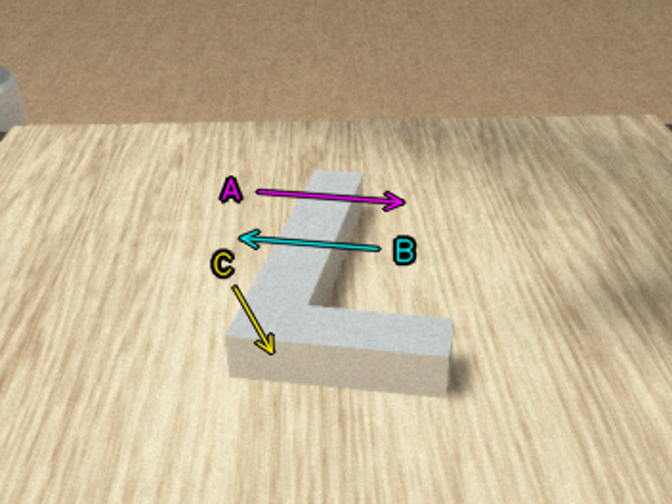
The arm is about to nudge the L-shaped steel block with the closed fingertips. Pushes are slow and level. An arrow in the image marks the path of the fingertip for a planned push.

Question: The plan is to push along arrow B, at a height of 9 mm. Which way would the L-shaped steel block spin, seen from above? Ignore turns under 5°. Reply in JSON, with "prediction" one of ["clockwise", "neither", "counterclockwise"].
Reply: {"prediction": "counterclockwise"}
